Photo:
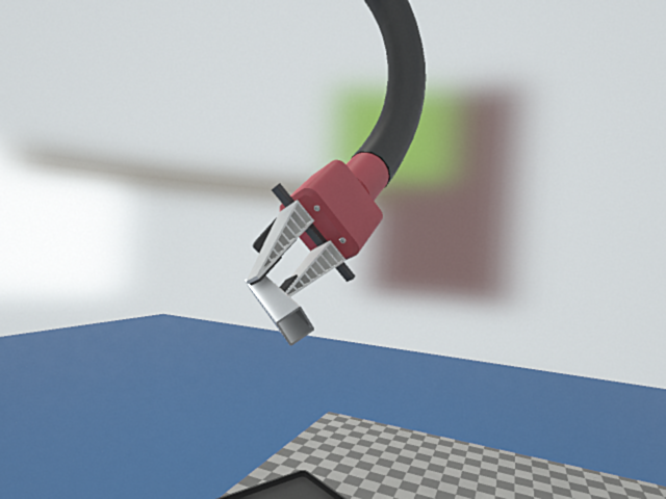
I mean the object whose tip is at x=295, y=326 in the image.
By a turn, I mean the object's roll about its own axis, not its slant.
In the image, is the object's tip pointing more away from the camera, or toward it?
Toward

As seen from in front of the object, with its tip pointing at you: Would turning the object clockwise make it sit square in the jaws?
No
